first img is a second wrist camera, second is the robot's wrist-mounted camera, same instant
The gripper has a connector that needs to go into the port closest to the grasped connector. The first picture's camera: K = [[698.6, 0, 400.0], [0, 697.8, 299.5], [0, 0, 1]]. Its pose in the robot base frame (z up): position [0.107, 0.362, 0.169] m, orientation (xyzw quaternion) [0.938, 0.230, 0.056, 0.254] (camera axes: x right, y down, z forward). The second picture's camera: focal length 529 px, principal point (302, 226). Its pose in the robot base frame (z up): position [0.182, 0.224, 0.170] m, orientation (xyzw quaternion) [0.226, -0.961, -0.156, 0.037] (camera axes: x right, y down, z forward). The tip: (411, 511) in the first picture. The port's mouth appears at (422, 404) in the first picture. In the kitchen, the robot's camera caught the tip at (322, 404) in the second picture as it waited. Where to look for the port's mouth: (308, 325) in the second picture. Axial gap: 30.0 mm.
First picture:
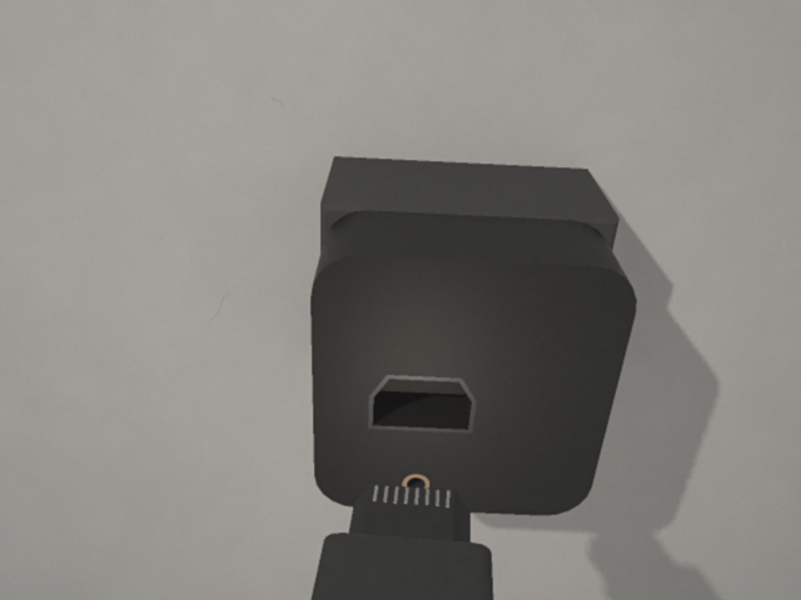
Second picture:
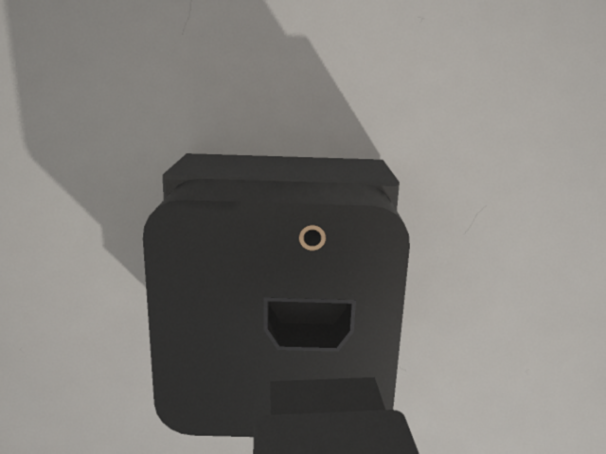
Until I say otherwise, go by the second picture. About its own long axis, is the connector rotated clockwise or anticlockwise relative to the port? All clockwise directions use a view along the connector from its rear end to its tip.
Anticlockwise
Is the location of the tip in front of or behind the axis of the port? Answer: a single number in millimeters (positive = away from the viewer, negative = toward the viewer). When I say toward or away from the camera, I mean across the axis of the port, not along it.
+1
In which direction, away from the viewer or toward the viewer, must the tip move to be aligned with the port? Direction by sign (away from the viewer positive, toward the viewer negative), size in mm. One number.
-1
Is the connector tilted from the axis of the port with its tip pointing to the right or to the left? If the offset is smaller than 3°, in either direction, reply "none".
Left
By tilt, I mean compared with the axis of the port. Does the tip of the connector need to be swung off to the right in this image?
Yes.
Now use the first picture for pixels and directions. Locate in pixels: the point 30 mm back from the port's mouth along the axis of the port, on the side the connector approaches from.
(424, 514)
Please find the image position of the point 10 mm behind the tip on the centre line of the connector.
(407, 559)
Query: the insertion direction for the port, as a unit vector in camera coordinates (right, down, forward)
[0.01, -0.50, 0.86]
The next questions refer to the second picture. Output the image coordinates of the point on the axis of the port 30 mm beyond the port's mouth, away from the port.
(310, 401)
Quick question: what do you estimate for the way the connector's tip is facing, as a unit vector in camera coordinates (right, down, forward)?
[-0.07, -0.31, 0.95]
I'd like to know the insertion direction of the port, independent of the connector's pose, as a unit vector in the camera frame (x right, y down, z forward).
[0.00, -0.32, 0.95]
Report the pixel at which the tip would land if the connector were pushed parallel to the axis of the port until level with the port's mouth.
(318, 327)
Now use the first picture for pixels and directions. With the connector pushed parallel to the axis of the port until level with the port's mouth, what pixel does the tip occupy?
(411, 401)
